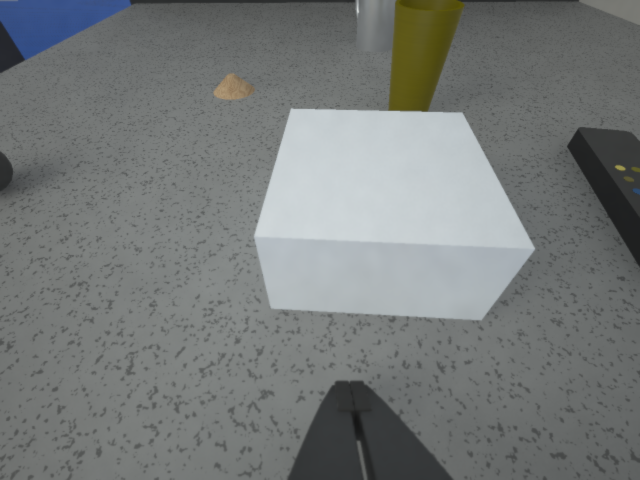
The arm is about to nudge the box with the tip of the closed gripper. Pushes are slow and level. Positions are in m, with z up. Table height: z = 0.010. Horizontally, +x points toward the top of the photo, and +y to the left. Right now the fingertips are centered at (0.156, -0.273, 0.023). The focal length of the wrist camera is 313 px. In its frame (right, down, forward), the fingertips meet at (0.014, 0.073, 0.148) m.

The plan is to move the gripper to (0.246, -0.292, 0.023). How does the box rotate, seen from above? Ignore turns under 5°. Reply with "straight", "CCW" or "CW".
straight
